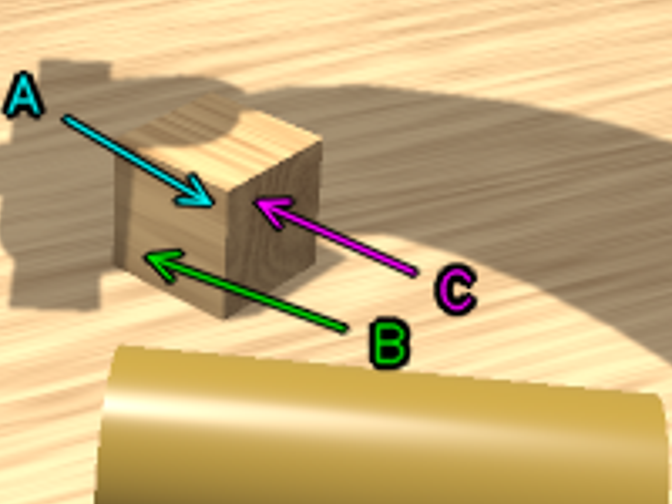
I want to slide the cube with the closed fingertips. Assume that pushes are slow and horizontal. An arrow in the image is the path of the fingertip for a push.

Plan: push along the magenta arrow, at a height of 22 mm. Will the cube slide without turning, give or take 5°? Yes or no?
Yes
